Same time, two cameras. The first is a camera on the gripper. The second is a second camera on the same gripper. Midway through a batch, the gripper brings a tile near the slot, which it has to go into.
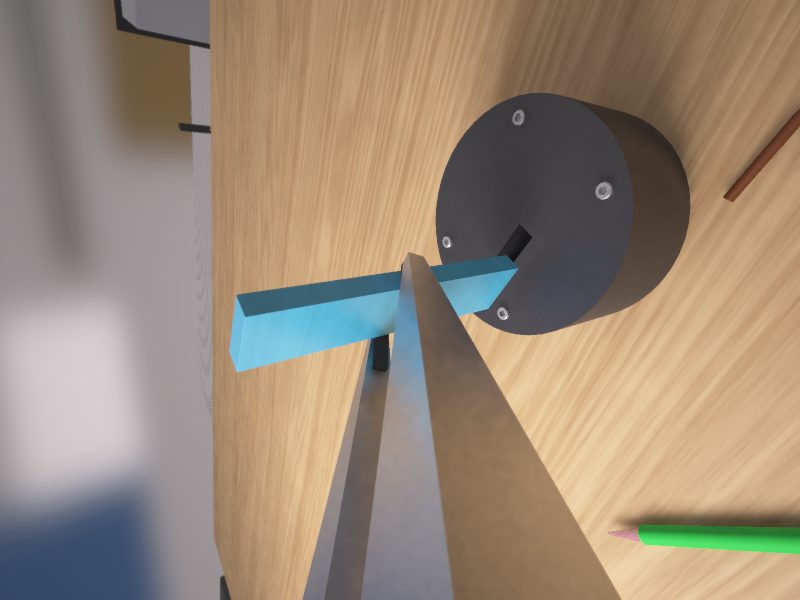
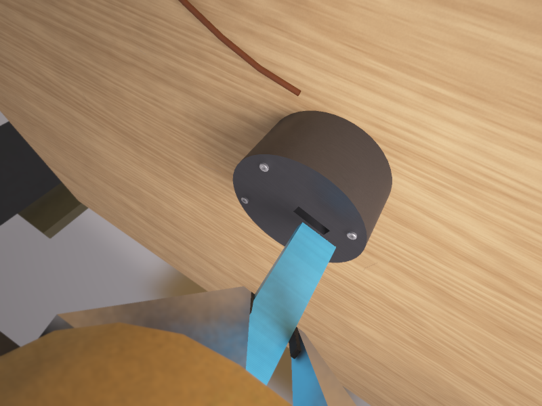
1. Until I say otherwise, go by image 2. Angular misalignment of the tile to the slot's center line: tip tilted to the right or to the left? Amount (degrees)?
1° left
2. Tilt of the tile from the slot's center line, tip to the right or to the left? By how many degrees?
1° left
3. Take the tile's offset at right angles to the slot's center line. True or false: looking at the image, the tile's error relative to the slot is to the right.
True
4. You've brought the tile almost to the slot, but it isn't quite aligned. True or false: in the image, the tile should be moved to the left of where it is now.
True
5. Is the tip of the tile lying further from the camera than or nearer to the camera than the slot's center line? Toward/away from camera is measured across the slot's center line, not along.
nearer
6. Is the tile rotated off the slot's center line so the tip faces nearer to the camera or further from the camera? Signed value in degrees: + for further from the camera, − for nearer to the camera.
1
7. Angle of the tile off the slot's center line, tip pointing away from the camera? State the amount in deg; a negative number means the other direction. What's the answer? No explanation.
1
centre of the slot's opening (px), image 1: (509, 252)
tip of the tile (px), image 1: (497, 282)
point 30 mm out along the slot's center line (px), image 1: (452, 258)
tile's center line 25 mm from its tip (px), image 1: (447, 293)
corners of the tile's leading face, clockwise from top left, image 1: (507, 255), (518, 268), (488, 308), (478, 296)
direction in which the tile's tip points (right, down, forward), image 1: [0.80, -0.16, 0.58]
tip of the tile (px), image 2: (316, 236)
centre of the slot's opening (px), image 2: (311, 220)
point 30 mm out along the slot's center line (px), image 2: (284, 262)
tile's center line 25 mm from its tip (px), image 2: (294, 276)
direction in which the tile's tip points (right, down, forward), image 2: [0.51, -0.68, 0.53]
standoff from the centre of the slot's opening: 12 mm
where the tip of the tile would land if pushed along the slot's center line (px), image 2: (326, 220)
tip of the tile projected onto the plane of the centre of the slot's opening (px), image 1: (518, 279)
